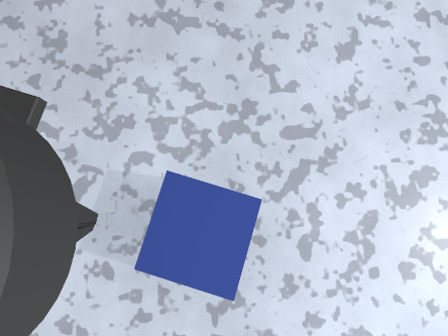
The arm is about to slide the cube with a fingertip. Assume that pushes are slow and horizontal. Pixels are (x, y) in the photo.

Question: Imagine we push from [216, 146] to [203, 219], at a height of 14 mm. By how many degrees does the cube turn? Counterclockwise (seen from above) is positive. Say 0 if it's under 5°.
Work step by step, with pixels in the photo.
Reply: In the photo, it goes mostly down.
The center of mass is at [201, 230].
The push's line passes through the center of mass.
Pushing down, through the center of mass, slides it with almost no turn.
Answer: 0
